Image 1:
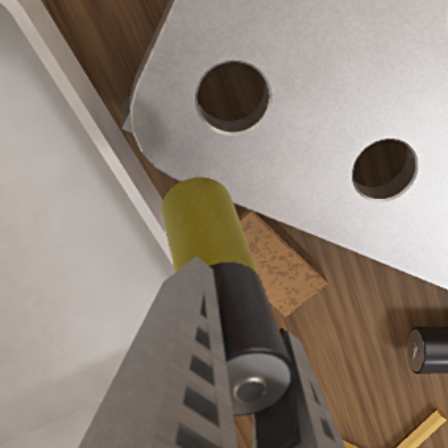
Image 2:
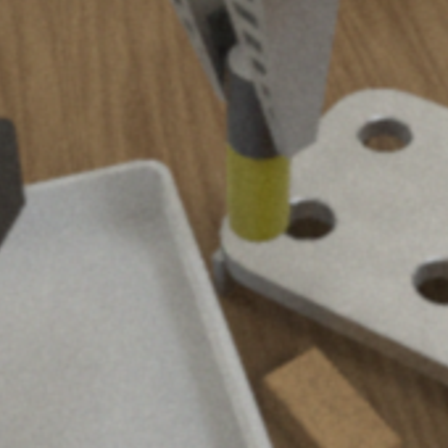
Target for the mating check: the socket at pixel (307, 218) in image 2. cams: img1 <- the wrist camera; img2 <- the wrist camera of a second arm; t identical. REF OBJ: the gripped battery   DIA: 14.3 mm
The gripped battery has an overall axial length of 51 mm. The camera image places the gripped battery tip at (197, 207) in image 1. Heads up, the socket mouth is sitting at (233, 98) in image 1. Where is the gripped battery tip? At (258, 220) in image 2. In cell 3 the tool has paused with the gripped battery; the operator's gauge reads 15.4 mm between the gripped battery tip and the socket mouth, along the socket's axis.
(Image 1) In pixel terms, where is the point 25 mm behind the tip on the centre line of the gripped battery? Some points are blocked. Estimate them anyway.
(219, 282)

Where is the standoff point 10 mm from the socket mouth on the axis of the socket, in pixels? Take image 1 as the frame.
(240, 116)

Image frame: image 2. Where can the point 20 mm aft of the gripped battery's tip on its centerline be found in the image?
(259, 162)

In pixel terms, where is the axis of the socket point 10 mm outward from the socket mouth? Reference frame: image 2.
(306, 190)

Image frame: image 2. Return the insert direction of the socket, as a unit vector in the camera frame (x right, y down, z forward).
[-0.01, 0.73, 0.68]

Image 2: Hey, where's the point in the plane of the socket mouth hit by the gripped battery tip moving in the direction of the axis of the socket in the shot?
(261, 264)

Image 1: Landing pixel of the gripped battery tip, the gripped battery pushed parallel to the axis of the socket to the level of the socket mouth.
(191, 174)

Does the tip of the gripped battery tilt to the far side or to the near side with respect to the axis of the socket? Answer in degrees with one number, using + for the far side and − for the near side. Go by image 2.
+6

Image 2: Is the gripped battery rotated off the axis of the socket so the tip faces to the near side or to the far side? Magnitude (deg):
6° to the far side

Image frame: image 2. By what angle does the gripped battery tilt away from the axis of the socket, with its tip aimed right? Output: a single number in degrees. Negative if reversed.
-3

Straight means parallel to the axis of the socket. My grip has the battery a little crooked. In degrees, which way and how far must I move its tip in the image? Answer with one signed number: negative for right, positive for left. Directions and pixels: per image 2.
-3°

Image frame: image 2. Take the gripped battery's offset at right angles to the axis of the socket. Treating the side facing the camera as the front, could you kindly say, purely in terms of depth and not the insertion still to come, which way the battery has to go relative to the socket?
Toward the back

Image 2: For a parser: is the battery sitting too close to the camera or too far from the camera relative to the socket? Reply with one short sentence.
It is too close to the camera.
